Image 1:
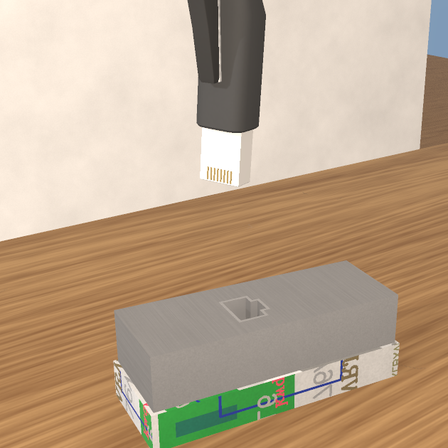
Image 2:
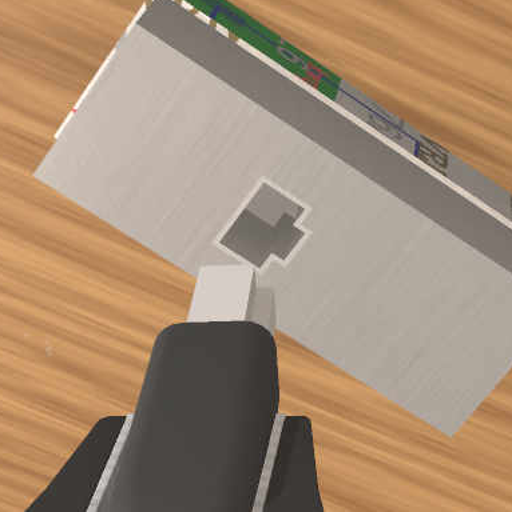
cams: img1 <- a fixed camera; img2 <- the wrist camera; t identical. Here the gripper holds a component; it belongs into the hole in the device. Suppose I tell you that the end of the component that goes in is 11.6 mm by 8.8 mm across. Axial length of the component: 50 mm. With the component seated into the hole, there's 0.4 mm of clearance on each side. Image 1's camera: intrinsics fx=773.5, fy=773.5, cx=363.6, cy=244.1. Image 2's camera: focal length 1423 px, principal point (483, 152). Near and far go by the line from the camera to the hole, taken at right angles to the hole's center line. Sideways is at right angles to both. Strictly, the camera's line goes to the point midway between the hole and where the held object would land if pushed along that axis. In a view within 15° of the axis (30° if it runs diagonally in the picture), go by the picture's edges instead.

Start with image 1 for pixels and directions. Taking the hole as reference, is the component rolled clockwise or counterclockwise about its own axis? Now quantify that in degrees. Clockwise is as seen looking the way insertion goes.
Counterclockwise, 37 deg
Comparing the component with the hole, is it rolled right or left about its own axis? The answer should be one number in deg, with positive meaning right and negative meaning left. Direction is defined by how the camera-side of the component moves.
37
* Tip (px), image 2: (231, 304)
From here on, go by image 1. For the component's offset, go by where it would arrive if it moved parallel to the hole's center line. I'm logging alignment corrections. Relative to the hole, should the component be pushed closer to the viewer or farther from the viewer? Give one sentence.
It should be pushed closer to the viewer.
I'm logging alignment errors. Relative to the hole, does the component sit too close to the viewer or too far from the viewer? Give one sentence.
It sits too far from the viewer.
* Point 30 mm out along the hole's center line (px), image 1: (242, 209)
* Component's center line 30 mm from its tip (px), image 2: (202, 448)
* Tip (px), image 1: (225, 180)
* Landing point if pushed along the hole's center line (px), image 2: (271, 188)
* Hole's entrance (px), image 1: (243, 308)
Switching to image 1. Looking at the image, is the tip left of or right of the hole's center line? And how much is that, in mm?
Left, 4.5 mm
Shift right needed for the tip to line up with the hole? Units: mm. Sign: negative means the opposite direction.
4.5
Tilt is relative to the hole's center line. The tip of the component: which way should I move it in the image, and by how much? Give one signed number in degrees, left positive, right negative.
-4°
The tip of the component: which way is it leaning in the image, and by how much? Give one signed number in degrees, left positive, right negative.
4°
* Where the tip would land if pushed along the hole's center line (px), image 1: (227, 302)
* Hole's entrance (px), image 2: (261, 225)
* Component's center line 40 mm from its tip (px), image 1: (233, 29)
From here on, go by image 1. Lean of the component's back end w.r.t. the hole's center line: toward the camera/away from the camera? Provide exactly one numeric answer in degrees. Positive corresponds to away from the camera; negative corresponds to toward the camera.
2
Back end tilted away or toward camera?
away
